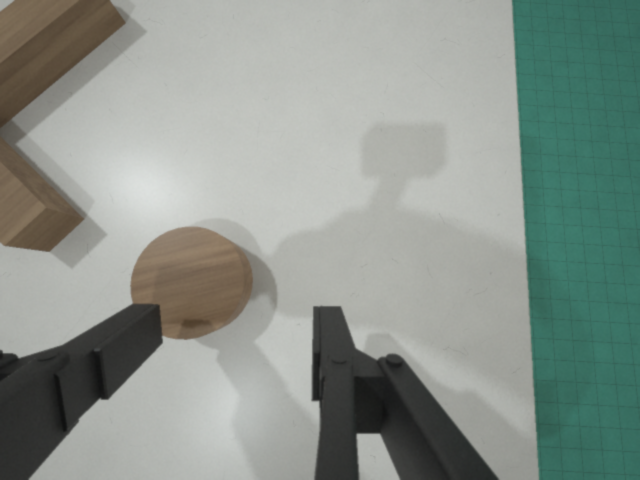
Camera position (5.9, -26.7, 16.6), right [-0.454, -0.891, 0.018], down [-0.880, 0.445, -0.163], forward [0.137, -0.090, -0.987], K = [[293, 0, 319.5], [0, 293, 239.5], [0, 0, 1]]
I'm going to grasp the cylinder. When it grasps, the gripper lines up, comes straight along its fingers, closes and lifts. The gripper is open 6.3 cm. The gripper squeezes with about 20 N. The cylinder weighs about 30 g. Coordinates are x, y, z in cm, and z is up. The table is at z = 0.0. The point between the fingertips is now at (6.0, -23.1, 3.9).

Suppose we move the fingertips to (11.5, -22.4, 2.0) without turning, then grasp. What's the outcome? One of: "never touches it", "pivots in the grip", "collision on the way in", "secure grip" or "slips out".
slips out

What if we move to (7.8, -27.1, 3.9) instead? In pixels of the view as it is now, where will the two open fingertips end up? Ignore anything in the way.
(230, 243) and (374, 245)

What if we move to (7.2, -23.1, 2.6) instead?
(166, 297) and (301, 299)

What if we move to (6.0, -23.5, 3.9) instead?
(170, 319) and (320, 321)

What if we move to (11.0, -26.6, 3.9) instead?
(192, 184) and (331, 187)

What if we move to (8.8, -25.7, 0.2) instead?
(219, 248) and (331, 250)

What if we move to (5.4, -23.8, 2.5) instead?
(196, 325) and (332, 327)
